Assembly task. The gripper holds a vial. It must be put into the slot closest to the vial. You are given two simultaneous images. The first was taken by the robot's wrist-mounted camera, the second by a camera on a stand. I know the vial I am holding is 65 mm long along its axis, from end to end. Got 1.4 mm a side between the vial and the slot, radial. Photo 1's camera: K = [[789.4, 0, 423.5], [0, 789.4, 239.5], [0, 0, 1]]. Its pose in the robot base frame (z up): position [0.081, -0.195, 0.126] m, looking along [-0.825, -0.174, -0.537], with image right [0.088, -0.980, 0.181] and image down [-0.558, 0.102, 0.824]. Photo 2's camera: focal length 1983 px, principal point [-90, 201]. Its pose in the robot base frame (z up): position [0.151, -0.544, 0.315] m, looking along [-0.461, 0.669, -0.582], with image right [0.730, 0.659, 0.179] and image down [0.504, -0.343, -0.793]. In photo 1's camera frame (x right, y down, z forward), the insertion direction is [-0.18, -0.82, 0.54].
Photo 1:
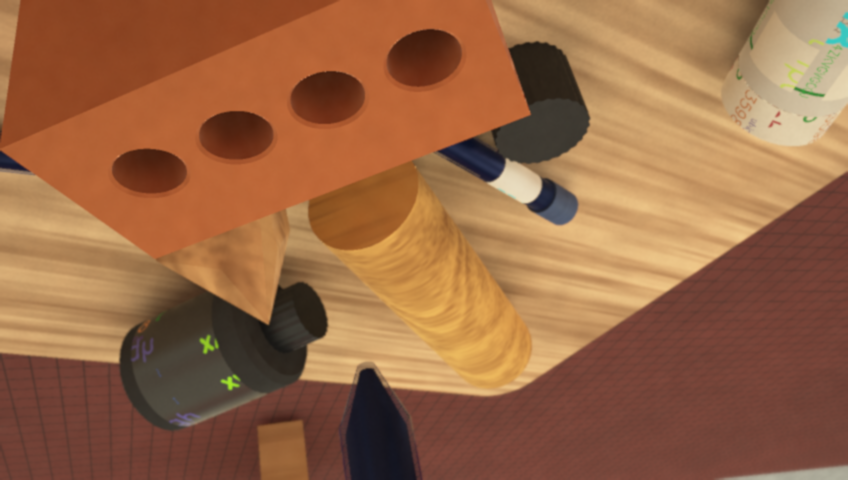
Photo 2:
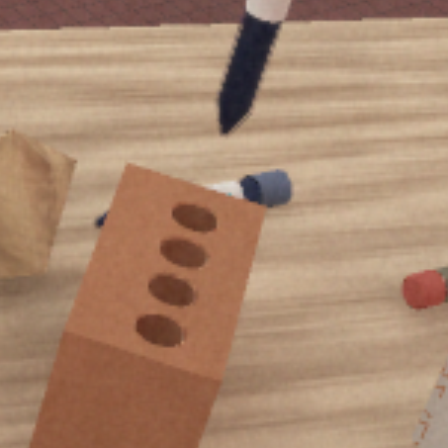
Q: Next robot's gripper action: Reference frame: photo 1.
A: It's lined up and straight, so push it straight in.

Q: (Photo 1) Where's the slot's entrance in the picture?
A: [328, 101]

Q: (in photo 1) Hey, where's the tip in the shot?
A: [366, 365]

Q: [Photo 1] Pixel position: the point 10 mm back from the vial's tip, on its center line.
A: [378, 444]

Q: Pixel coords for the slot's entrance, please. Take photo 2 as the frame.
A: [172, 289]

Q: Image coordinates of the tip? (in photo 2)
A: [223, 134]

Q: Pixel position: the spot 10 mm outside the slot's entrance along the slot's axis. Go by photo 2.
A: [184, 255]

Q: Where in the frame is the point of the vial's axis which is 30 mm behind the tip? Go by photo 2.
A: [262, 18]

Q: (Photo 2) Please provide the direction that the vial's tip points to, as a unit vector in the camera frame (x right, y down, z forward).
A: [-0.18, 0.79, 0.58]

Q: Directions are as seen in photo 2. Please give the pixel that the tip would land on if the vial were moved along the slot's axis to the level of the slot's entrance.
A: [172, 287]

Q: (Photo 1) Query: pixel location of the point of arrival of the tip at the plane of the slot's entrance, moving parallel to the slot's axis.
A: [325, 103]
